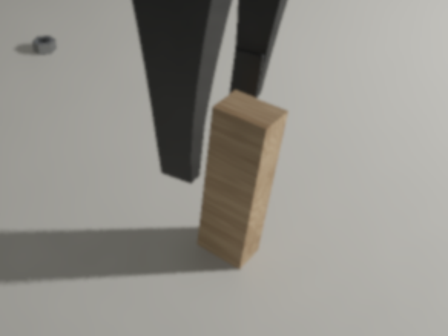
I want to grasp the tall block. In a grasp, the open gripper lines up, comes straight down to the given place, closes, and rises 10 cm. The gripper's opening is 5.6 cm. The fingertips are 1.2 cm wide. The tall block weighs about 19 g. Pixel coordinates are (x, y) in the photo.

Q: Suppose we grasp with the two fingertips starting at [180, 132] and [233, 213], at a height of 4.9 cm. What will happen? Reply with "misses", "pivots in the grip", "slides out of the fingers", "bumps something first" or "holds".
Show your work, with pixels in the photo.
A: Way in: clear.
The fingers overlap it by 3.0 cm from their tips.
They meet a corner or a slope.
That's too steep for friction to hold.
Answer: slides out of the fingers
